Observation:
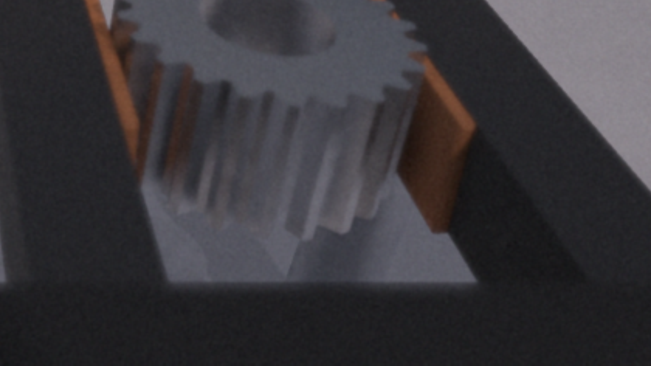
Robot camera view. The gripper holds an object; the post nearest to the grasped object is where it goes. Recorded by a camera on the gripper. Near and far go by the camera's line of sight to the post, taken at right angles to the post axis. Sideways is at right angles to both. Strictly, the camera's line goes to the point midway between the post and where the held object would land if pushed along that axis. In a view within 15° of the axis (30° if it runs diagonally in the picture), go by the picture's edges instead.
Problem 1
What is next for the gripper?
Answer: Tilt the object's top 3° right and 4° towards the camera, pivoting on its lower end. Shift the object 5 mm left. Then push it straight on.

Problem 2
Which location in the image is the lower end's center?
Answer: [239, 143]

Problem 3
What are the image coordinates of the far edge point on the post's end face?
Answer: [162, 218]

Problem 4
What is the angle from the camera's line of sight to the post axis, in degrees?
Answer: 47°

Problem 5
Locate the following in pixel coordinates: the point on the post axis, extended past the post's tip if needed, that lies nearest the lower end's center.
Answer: [186, 124]

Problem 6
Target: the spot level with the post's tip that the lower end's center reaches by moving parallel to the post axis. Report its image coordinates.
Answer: [199, 274]
